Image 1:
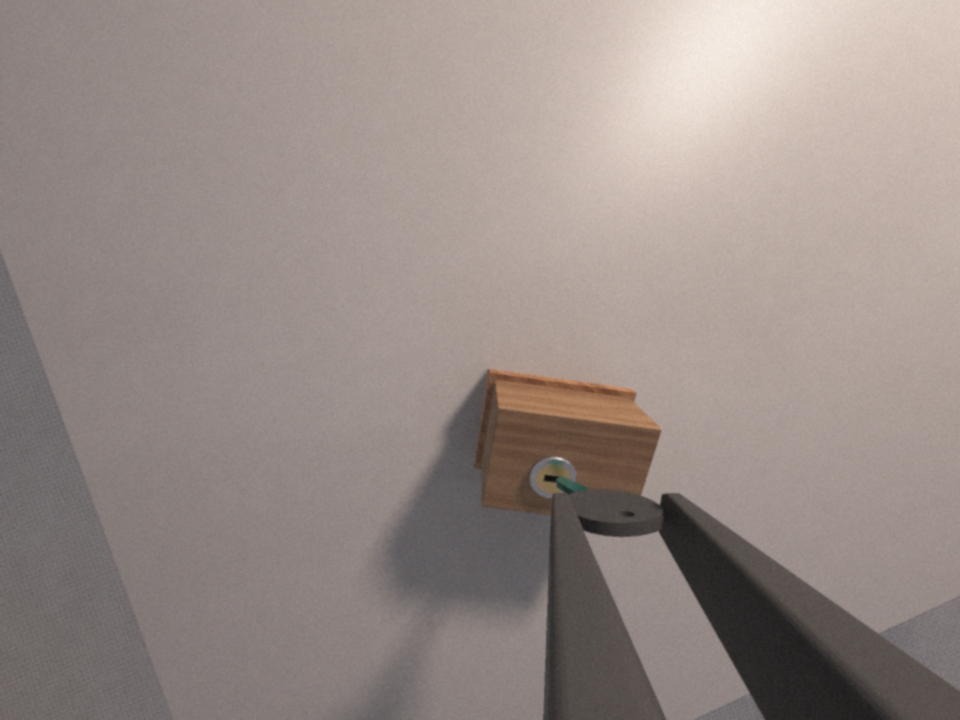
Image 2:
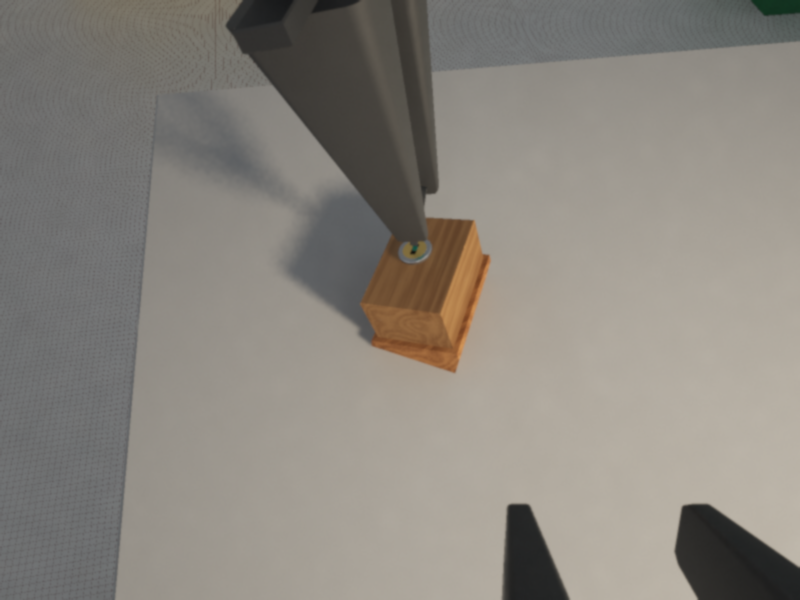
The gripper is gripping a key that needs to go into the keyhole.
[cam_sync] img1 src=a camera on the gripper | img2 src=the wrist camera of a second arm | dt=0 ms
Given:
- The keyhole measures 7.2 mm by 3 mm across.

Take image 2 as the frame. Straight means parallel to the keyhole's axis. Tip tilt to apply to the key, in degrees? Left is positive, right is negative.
-12°
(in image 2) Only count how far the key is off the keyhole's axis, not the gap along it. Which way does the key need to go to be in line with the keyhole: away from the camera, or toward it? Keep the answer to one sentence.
It needs to go away from the camera.
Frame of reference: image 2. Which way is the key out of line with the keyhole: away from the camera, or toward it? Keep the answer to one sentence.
It is out of line toward the camera.
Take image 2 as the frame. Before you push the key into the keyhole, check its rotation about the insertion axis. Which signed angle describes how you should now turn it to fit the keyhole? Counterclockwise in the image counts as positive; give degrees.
-8°
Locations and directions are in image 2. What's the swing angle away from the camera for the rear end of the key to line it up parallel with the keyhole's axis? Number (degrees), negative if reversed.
+20
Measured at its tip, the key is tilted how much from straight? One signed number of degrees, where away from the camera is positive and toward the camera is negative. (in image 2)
+20°
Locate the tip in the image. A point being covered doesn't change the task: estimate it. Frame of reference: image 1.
[561, 480]
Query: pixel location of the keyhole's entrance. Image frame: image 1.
[553, 479]
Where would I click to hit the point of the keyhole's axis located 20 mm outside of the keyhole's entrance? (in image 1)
[565, 516]
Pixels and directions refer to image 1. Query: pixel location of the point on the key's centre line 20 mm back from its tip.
[589, 497]
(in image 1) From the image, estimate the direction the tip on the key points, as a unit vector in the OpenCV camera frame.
[-0.21, 0.06, 0.98]
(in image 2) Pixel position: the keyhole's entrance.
[414, 249]
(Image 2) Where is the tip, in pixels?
[414, 249]
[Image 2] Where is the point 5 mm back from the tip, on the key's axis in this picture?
[415, 244]
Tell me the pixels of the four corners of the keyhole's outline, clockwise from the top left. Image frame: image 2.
[414, 243], [419, 244], [415, 254], [409, 254]
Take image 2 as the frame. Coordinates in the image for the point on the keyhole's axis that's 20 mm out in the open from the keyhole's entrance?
[404, 221]
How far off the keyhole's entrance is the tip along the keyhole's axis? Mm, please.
2.6 mm
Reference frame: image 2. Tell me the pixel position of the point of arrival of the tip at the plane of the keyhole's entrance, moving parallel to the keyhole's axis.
[416, 252]
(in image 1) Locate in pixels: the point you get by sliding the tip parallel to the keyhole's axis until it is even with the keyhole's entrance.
[559, 476]
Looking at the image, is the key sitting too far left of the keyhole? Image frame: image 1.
No
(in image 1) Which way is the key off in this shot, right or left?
It's off to the right.
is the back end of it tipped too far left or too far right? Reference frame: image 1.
right
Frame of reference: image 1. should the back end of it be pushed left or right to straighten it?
left
